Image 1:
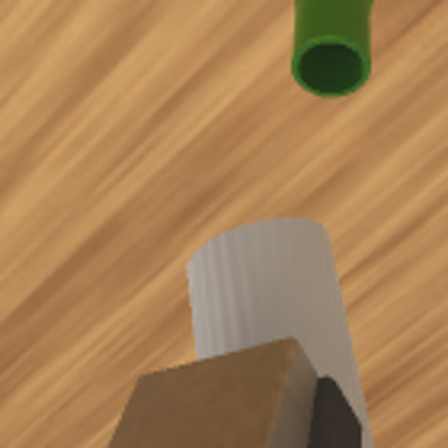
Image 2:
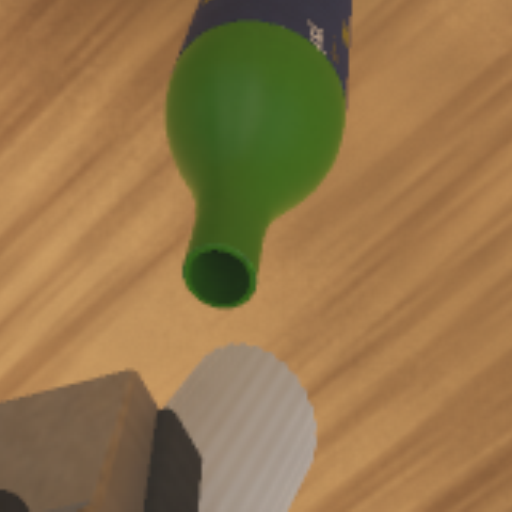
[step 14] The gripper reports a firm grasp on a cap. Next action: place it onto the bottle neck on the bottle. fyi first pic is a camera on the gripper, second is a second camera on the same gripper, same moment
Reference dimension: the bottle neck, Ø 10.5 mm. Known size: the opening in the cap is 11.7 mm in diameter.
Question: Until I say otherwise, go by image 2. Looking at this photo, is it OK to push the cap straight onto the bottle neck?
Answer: No. Tilt the cap's tail end 16° right and 14° away from the camera, pivoting on its leading end. Move the cap 6.9 mm left and 4.2 mm away from the camera. Then guide it straight on.
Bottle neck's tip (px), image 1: [331, 68]
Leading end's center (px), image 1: [258, 252]
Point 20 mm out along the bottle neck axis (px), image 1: [326, 200]
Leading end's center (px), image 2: [250, 416]
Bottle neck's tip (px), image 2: [219, 277]
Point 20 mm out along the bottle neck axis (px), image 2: [192, 401]
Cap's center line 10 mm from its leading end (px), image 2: [216, 469]
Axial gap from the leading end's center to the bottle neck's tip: 23.8 mm
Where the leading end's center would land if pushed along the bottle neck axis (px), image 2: [272, 264]
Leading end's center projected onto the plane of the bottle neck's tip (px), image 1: [275, 87]
